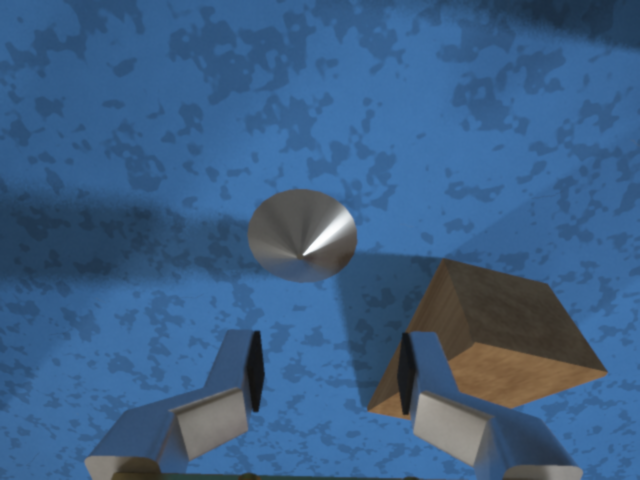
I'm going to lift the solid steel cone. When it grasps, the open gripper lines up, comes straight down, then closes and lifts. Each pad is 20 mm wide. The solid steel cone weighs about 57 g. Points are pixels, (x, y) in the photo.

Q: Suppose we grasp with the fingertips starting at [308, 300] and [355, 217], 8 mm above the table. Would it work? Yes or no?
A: No
